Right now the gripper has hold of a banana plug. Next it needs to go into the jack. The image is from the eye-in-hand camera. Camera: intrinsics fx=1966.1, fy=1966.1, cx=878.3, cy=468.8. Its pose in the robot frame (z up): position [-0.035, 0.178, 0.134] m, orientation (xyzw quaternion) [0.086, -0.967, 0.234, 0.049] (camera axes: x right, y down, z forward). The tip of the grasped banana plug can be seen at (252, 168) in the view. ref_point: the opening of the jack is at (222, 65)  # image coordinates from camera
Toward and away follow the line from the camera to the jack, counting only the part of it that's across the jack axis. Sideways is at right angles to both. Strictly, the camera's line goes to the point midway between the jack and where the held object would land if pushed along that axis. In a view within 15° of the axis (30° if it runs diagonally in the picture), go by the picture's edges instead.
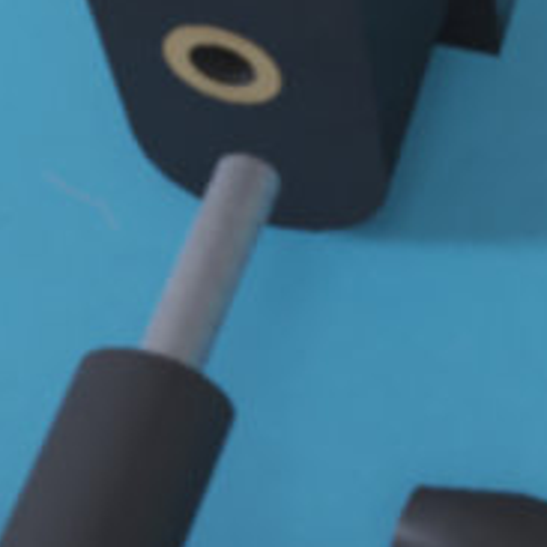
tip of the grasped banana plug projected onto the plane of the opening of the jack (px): (286, 76)

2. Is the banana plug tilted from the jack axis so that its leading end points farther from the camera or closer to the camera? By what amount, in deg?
farther, 3 deg

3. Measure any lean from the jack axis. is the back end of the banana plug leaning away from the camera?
no

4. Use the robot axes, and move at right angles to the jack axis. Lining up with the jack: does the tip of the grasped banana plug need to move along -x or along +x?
+x

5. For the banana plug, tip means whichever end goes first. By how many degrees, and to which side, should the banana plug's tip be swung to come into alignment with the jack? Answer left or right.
3 degrees, left

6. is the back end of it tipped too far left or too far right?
left

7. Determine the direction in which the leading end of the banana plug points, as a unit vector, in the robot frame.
[-0.02, -1.00, -0.07]
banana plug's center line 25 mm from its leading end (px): (116, 490)
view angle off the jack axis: 56 deg
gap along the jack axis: 7.8 mm

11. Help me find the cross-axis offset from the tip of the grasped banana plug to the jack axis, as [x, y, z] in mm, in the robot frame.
[4.3, 0.0, -0.2]
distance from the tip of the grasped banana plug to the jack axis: 4.3 mm
